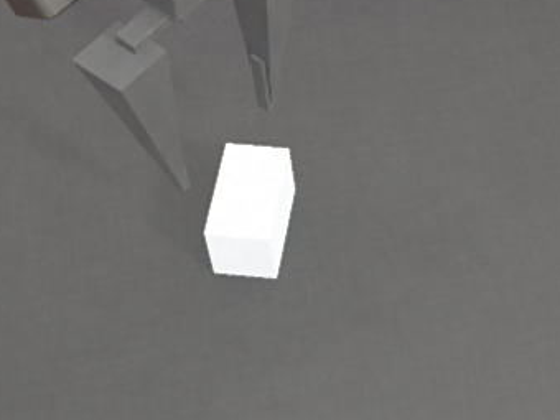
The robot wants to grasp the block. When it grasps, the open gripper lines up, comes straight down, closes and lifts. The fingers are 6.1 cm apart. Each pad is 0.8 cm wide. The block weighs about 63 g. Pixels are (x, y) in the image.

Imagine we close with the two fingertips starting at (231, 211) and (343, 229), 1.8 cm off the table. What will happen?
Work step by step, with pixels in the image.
Way in: a finger hits the block at (221, 196).
Answer: A finger hits the block on the way in.
